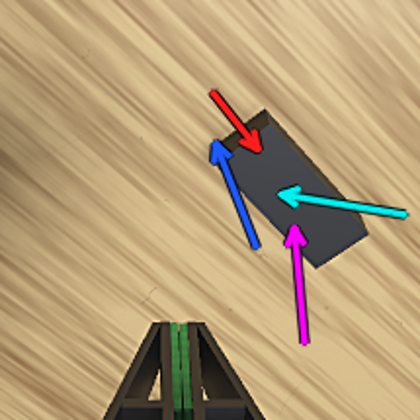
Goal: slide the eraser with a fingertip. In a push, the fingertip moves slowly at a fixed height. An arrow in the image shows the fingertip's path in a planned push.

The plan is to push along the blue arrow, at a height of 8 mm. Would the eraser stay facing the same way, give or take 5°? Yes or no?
No
